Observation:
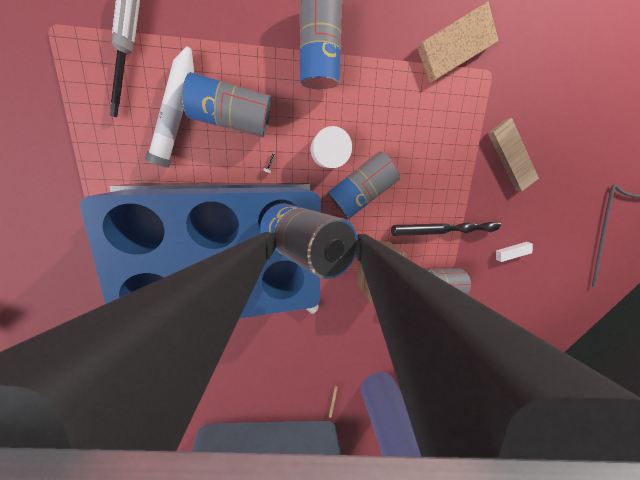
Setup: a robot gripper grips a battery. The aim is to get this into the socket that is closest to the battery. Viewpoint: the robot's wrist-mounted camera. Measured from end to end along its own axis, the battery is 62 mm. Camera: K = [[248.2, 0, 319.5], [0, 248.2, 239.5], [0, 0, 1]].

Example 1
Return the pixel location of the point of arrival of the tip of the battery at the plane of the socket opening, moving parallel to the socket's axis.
[280, 223]
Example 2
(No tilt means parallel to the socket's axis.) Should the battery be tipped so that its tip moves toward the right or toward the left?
Its tip should move toward the right.
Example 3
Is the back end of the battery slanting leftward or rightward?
It slants rightward.
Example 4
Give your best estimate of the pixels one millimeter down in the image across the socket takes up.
1.3
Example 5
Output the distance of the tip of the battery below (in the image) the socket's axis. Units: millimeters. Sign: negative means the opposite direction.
0.9
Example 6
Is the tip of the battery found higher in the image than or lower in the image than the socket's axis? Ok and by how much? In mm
0.9 mm lower
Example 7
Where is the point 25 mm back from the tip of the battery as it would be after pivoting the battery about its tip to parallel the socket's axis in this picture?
[287, 235]
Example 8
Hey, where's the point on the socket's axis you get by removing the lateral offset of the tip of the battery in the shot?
[283, 225]
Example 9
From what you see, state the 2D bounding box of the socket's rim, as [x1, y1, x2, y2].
[258, 199, 303, 244]
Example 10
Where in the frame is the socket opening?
[281, 222]
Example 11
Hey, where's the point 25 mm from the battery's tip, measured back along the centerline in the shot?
[299, 234]
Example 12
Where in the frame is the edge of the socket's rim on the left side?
[258, 223]
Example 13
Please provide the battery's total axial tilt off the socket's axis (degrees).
18
